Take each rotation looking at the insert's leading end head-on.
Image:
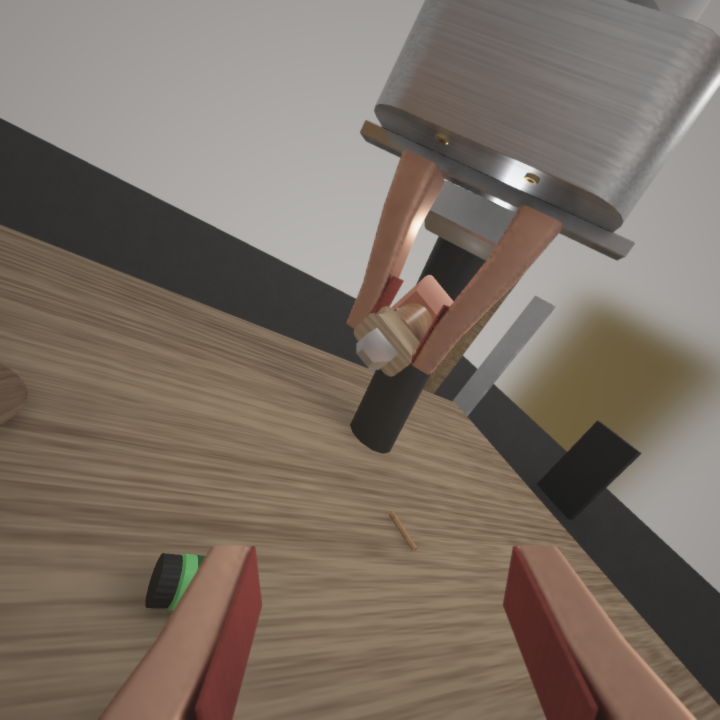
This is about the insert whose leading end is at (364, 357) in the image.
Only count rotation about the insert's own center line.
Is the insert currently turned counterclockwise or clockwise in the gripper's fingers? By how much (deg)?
Clockwise, 21°
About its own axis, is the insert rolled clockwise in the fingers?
Yes
